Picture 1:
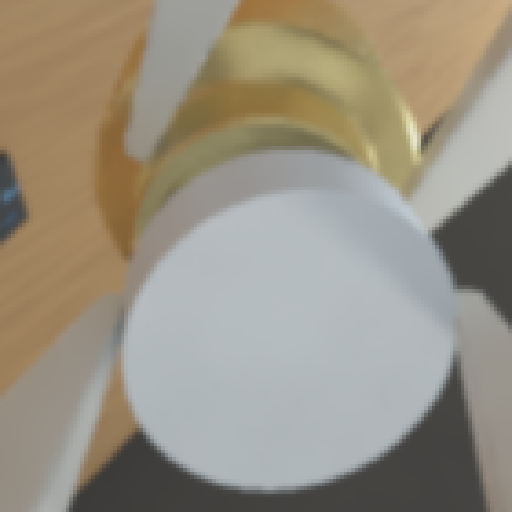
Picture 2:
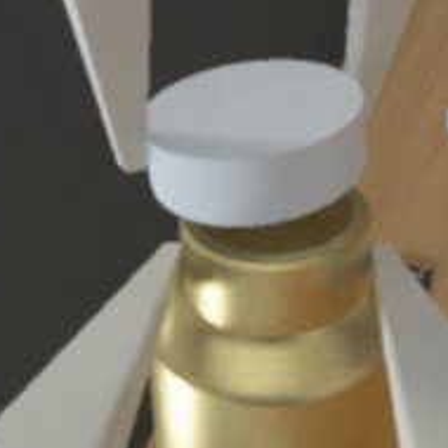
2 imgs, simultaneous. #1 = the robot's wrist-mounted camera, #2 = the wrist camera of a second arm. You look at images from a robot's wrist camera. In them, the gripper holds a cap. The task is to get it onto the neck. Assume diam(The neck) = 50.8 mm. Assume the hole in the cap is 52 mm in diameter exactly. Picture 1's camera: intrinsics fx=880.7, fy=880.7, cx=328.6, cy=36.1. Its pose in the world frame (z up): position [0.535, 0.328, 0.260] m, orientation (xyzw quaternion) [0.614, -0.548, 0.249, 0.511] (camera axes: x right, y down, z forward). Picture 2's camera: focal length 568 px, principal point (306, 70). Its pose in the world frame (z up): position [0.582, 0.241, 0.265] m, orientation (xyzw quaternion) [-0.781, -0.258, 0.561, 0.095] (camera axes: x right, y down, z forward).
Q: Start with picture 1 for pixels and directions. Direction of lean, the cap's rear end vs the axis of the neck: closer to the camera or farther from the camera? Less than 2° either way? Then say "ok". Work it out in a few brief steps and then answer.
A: Leading end at (280, 291)
10 mm back along its center line: (289, 322)
If it were straight, that would be at (283, 324)
The difference has a component of 1.1 px closer to the camera
At about 5.06 px/mm, that's 1.1 / 5.06 = 0.2 mm
Its rear end leans asin(0.2 / 10) = 1° that way, so its leading end points farther from the camera
Answer: ok

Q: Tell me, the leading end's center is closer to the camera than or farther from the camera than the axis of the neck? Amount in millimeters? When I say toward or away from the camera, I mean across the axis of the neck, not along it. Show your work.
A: Picture 1: leading end at (280, 291), neck at (261, 239)
Picture 2: leading end at (260, 159), neck at (276, 206)
Let g be the gap along the axis, d the offset away from picture 1's camera, and s the offset to the right in picture 1
s ≈ 2.9 mm
In picture 1 it looks 9.2 mm out along the axis: 0.5 g + 0.87 d - 0.01 s = 9.2
In picture 2 it looks 12.1 mm out along the axis: 0.85 g + 0.46 d - 0.25 s = 12.1
Solving: g = 13.6 mm, d = 2.8 mm
Answer: 2.8 mm farther

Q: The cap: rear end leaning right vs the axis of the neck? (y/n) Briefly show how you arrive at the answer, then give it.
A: Leading end at (280, 291)
10 mm back along its center line: (289, 322)
If it were straight, that would be at (283, 324)
The difference has a component of 6.7 px right
At about 5.89 px/mm, that's 6.7 / 5.89 = 1.1 mm
Its rear end leans asin(1.1 / 10) = 6° that way, so its leading end points left
Answer: yes

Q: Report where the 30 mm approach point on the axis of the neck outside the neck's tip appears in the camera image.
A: (266, 334)

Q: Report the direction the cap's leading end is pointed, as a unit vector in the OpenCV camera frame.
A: [-0.21, -0.26, 0.94]

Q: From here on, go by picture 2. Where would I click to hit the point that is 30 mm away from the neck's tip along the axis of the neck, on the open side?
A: (274, 101)

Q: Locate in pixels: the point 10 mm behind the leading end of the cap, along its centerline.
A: (255, 126)

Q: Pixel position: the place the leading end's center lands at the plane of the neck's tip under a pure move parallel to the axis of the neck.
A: (261, 204)

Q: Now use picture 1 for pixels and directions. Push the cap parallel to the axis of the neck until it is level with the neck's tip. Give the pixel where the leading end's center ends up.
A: (277, 252)

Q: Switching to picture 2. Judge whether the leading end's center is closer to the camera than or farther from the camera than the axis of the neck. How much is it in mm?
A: 1.3 mm farther
